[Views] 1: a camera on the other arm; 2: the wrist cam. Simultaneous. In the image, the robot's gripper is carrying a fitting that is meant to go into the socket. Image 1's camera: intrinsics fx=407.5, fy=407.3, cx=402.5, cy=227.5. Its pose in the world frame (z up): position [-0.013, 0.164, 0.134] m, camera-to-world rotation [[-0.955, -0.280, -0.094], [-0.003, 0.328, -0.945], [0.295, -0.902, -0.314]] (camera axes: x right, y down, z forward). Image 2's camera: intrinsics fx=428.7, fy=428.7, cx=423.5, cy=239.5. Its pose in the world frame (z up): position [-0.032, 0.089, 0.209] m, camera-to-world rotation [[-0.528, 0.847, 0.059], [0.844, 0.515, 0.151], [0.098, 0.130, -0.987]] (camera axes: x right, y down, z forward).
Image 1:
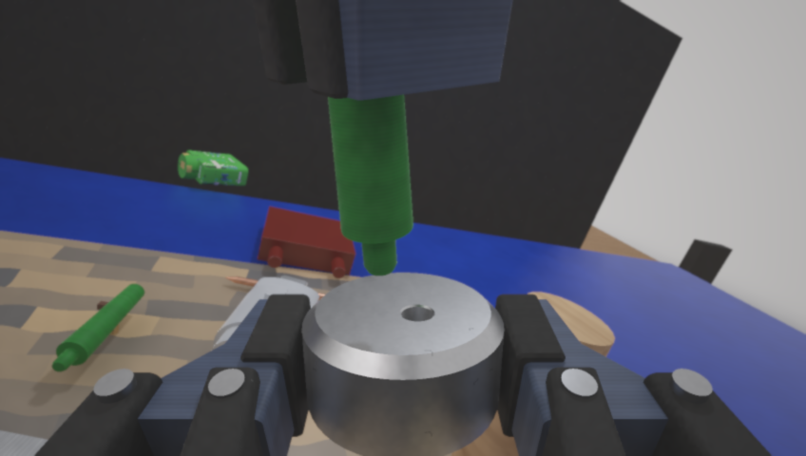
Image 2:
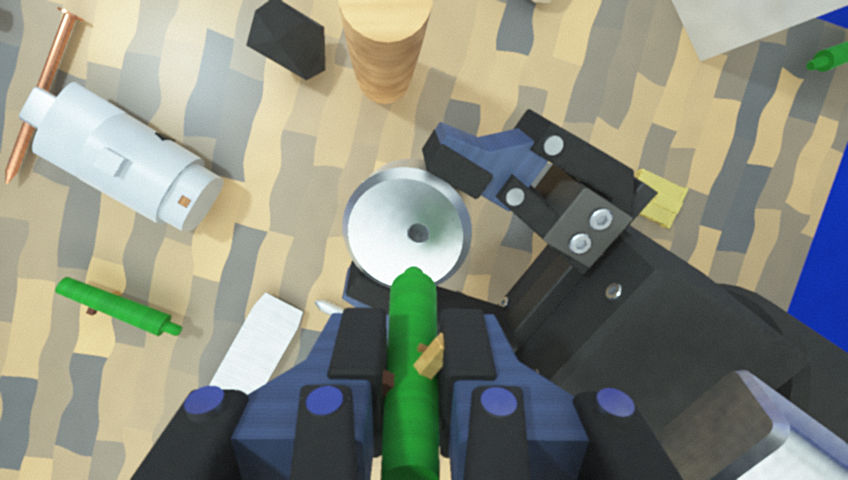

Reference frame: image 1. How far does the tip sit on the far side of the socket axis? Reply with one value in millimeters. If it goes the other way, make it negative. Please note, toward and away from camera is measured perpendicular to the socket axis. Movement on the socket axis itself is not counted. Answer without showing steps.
-3.5

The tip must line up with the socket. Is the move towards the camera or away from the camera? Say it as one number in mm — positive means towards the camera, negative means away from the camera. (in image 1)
-3.5

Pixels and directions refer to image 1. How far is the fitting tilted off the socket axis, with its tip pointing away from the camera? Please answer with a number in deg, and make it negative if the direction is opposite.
+10

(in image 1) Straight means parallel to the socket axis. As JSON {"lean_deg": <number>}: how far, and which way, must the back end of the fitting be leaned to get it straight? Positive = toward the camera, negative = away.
{"lean_deg": -10}
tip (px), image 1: (380, 268)
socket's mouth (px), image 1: (417, 312)
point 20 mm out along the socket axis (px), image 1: (418, 195)
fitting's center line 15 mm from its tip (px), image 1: (372, 174)
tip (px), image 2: (413, 272)
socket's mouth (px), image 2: (418, 233)
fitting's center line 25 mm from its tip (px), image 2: (412, 343)
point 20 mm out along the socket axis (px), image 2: (406, 264)
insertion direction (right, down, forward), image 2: [0.11, -0.35, 0.93]
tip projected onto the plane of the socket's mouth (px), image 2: (418, 258)
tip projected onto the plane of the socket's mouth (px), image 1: (381, 323)

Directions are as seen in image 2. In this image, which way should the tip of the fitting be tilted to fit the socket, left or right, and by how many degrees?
Right, 9 degrees

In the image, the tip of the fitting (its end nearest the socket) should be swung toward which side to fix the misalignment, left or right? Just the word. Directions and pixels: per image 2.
right

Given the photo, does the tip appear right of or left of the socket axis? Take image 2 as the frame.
right

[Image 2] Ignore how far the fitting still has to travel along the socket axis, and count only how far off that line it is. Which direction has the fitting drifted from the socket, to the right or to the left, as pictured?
It has drifted to the right.
